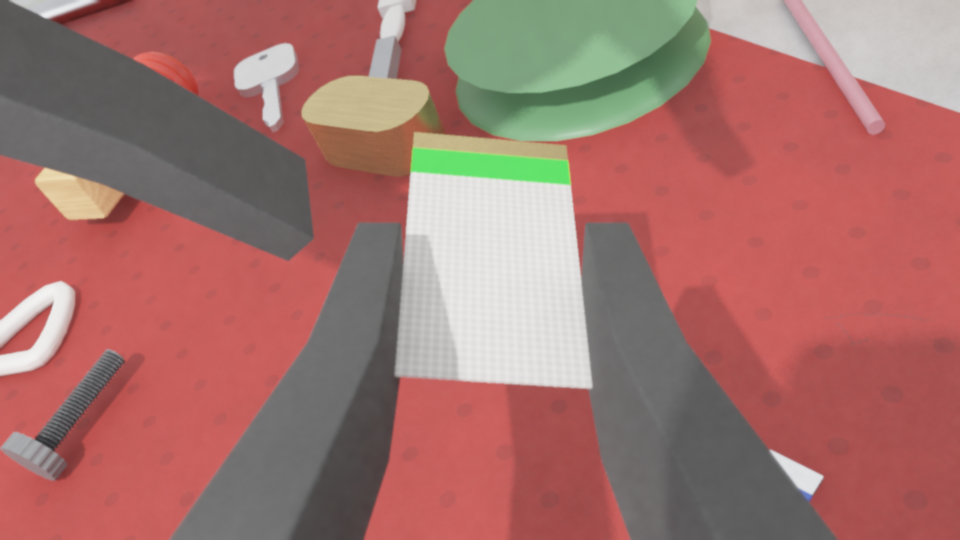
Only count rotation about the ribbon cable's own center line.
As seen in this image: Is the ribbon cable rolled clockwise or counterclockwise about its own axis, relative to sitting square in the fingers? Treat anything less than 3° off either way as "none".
clockwise

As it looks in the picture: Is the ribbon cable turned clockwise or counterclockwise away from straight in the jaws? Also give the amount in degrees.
clockwise, 7°

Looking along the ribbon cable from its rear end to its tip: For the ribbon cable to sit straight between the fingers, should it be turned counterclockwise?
yes
